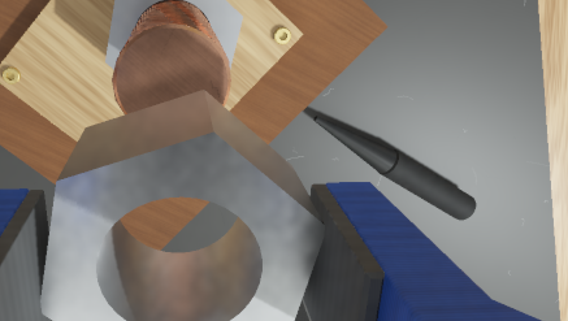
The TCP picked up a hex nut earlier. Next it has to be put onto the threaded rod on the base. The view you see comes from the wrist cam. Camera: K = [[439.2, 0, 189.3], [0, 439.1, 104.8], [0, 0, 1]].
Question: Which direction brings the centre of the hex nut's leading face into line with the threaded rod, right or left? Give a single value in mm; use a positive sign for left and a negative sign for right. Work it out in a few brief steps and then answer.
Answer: Leading end at [178, 198], threaded rod at [172, 83]
Gap along the axis ≈ 8.8 mm
Pushed straight on, it lands at [178, 177]
Its miss has a component of 6.0 px right
Scale that way ≈ 4.95 px/mm
Offset = 6.0 / 4.95 = 1.2 mm
=> +1.2
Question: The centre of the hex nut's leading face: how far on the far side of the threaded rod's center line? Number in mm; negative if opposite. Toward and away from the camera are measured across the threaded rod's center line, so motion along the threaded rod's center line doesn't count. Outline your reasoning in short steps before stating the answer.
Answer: Leading end at [178, 198], threaded rod at [172, 83]
Gap along the axis ≈ 8.8 mm
Pushed straight on, it lands at [178, 177]
Its miss has a component of 93.3 px farther from the camera
Scale that way ≈ 4.61 px/mm
Offset = 93.3 / 4.61 = 20.2 mm
=> +20.2
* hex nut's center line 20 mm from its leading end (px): [179, 268]
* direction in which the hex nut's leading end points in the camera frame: [-0.03, -0.31, 0.95]
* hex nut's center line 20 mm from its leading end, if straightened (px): [179, 268]
